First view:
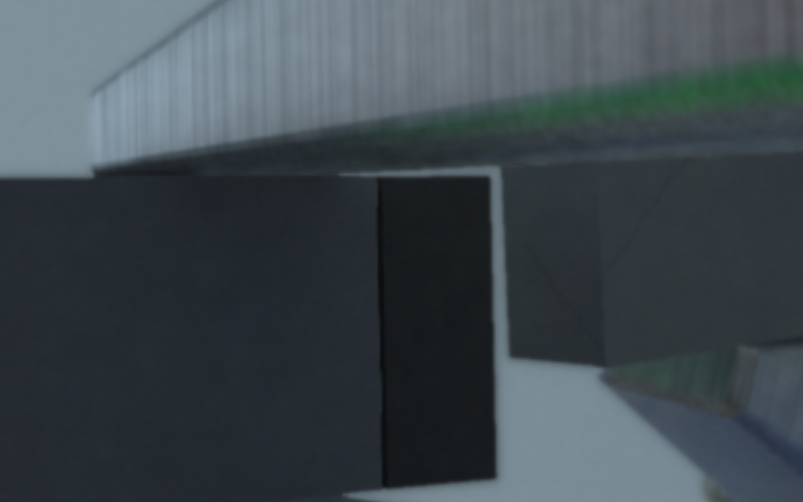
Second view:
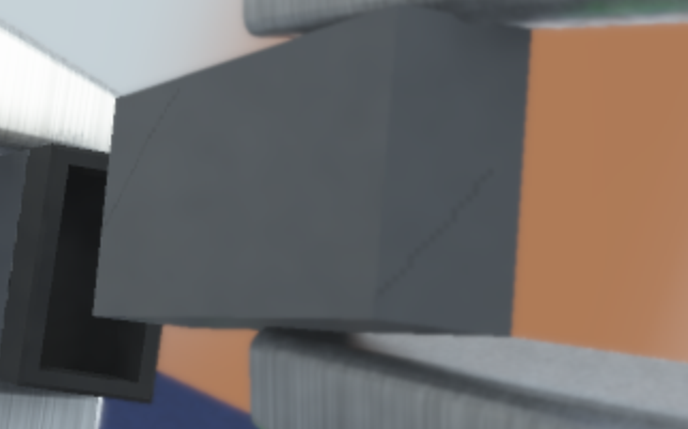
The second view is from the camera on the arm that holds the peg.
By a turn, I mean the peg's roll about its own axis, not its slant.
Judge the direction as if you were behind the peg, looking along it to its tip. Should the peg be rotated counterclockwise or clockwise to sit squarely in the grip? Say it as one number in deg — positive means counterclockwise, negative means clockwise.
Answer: +10

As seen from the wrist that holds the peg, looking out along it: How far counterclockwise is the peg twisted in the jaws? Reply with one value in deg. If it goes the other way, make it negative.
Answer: -10

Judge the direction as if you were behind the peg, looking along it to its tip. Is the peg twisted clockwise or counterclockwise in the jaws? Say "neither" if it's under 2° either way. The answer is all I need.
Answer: clockwise

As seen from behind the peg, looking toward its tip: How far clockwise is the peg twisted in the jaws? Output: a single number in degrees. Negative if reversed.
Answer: +10

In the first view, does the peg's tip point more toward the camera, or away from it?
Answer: toward
